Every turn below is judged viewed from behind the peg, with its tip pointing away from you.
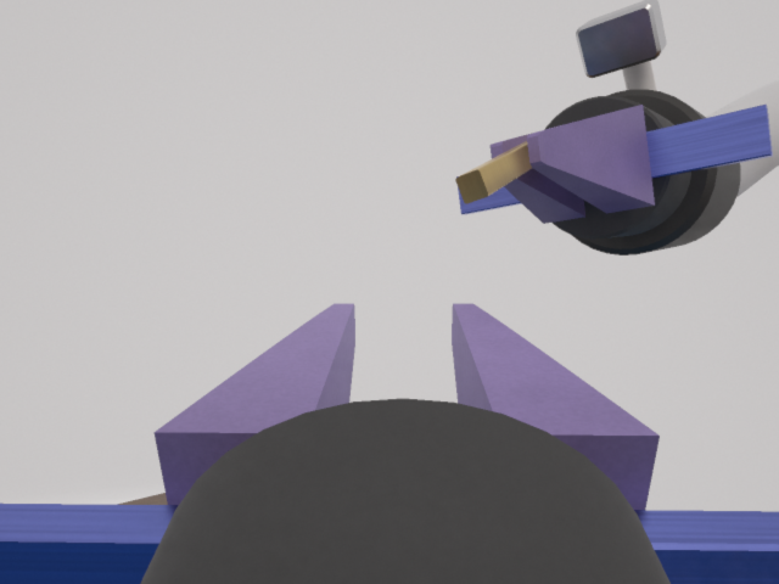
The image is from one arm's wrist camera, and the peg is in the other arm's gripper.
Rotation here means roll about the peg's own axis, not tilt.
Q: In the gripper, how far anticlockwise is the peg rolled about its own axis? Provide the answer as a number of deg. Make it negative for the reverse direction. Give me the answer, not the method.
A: -6.9

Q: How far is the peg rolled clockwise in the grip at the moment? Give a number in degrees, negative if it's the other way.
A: 6.9
